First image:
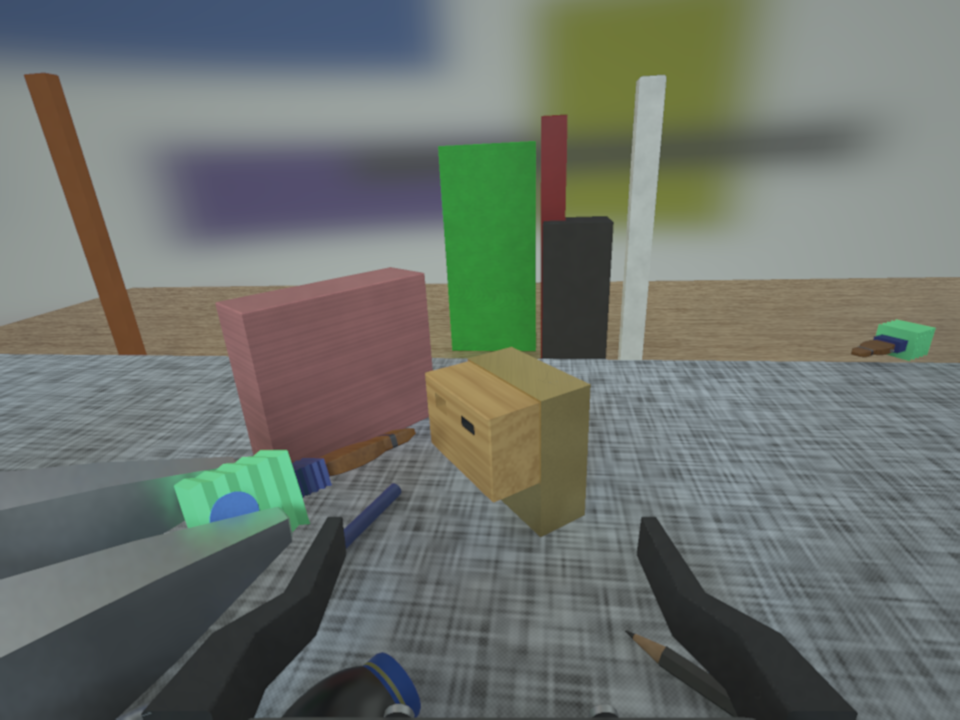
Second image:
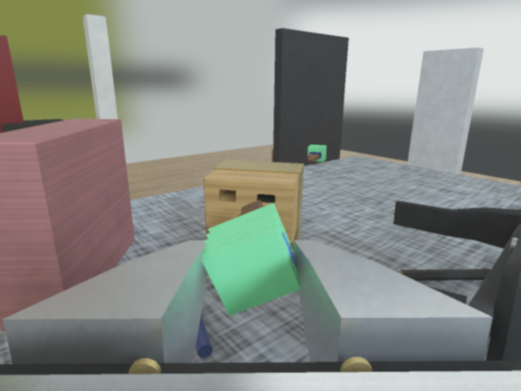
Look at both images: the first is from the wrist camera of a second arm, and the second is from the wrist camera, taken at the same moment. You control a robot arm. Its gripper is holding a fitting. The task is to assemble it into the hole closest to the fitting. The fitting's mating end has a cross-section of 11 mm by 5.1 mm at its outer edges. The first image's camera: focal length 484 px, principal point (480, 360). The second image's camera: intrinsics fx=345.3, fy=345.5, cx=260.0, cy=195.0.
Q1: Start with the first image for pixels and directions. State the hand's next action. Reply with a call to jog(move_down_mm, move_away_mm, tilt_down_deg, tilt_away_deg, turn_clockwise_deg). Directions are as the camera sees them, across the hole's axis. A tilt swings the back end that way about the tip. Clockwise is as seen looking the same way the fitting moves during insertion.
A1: jog(4.8, -0.7, -5, 12, 23)
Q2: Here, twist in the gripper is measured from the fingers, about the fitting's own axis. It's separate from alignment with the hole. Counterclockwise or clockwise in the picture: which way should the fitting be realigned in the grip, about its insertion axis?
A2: clockwise
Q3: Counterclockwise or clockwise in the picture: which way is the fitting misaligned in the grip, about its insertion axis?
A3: counterclockwise
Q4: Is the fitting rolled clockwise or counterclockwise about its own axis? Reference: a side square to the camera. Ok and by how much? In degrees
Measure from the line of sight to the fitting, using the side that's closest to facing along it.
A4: Clockwise, 10°
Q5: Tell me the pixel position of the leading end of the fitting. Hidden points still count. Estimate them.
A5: (411, 431)
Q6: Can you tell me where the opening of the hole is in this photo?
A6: (467, 425)
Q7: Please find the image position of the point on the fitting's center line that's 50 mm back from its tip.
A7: (284, 484)
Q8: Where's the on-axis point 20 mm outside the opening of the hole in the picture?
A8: (423, 440)
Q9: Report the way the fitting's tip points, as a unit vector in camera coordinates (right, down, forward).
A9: [0.72, -0.25, 0.65]
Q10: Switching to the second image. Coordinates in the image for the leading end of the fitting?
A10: (252, 204)
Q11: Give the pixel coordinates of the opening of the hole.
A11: (266, 198)
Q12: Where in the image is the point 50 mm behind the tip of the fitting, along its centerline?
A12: (252, 241)
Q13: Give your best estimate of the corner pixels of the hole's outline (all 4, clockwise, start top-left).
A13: (256, 193), (275, 194), (275, 203), (256, 202)
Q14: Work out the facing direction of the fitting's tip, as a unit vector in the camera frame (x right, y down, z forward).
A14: [-0.02, -0.26, 0.96]
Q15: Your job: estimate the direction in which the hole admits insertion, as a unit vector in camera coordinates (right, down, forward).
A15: [0.20, -0.30, 0.93]
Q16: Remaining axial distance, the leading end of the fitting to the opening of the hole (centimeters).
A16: 2.3 cm
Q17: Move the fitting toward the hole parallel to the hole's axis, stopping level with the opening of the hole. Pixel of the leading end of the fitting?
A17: (261, 192)
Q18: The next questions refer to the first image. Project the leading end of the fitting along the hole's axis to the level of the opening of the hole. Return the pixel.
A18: (463, 414)
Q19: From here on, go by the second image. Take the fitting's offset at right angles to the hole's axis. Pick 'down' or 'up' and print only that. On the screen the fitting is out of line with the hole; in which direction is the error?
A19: up
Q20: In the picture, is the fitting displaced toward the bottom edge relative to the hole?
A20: No
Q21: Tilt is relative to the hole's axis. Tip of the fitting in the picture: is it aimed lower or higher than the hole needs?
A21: lower
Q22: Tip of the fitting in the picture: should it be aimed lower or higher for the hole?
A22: higher
